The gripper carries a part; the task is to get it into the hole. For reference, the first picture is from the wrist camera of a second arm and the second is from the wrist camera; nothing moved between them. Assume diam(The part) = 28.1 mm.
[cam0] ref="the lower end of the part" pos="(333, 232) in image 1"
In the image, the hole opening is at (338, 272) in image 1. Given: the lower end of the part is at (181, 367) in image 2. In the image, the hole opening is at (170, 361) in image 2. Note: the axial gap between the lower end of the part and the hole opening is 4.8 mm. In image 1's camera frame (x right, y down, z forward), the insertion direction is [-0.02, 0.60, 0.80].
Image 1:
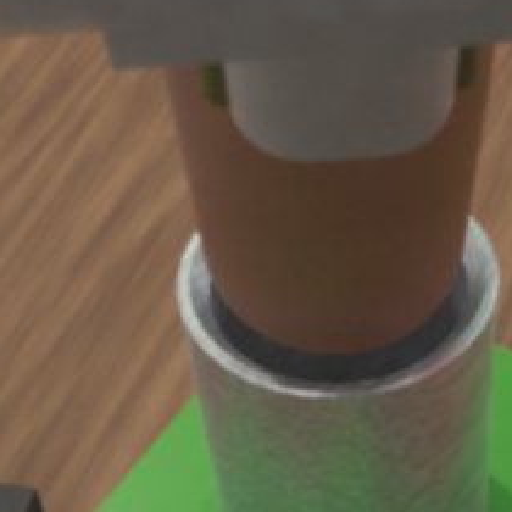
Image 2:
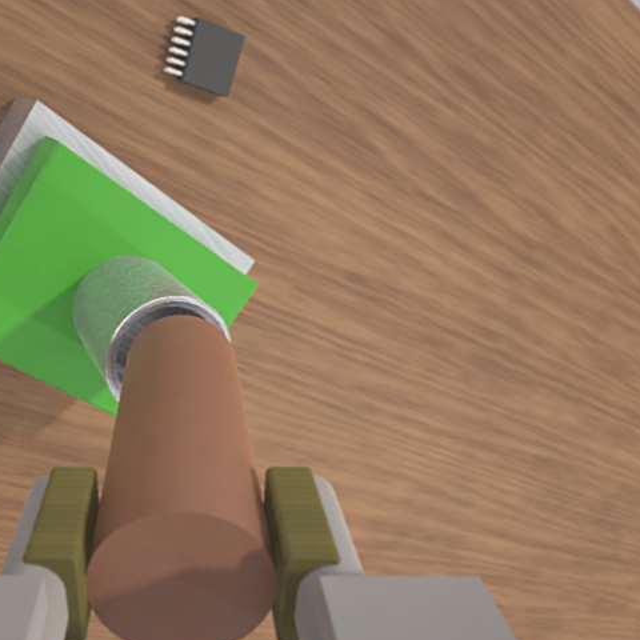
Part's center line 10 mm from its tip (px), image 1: (332, 186)
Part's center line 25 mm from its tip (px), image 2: (181, 413)
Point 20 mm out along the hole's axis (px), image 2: (197, 392)
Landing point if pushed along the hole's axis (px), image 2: (175, 360)
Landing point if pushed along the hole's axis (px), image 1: (336, 264)
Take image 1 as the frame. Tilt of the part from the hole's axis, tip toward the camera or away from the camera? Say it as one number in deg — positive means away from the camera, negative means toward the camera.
19
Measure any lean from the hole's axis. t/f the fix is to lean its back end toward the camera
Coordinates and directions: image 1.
false
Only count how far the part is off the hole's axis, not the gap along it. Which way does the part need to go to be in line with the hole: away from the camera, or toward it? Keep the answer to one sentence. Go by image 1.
It needs to go toward the camera.
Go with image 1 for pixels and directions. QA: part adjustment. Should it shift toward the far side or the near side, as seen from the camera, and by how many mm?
Near side, 1.2 mm
